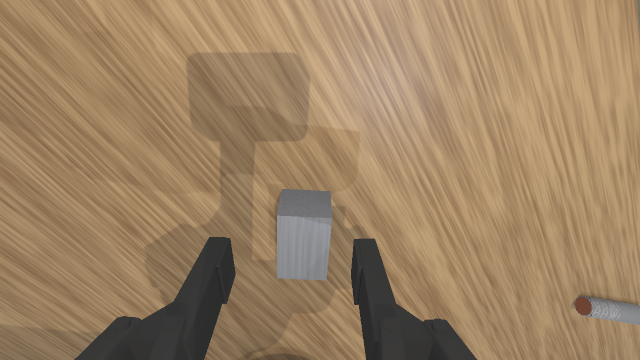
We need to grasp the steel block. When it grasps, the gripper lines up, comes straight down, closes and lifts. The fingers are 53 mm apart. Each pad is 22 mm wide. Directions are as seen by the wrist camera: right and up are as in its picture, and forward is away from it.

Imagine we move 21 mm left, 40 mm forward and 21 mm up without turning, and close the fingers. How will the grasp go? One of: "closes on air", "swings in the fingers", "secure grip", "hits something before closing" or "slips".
hits something before closing

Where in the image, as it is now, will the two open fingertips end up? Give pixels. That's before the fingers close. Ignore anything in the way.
(216, 202) and (308, 203)

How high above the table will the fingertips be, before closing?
14 mm

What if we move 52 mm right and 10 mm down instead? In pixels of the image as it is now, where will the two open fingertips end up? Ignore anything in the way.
(349, 279) and (467, 280)

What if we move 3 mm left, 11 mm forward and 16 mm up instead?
(232, 217) and (342, 219)

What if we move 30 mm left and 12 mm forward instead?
(177, 250) and (286, 251)

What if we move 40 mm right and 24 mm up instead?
(322, 203) and (441, 204)
